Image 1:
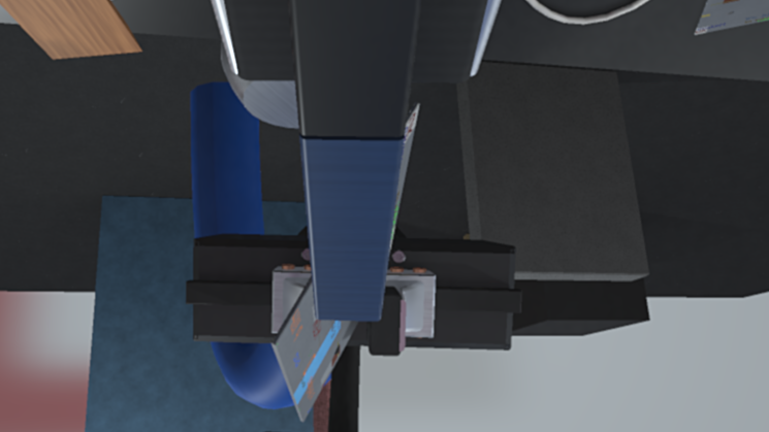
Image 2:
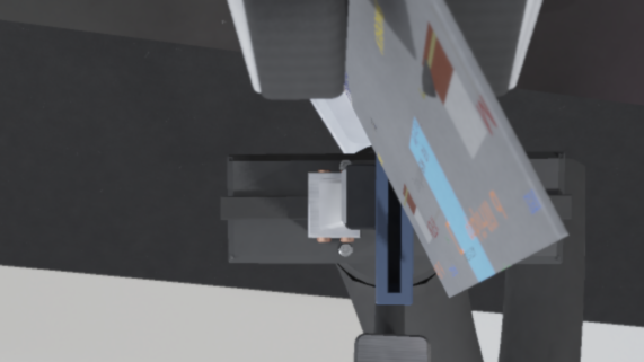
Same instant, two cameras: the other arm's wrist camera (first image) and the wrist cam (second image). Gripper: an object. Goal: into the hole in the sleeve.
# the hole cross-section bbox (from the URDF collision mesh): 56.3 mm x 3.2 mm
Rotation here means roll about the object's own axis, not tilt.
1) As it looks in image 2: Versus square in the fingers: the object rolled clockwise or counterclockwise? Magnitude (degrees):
Counterclockwise, 27 degrees

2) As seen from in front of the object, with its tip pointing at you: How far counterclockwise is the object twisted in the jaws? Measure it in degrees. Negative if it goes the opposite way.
-27

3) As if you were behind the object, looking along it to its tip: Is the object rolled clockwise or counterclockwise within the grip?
Counterclockwise

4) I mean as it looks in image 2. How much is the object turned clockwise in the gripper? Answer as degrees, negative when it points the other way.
-27

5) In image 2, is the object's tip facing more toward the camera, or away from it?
Away
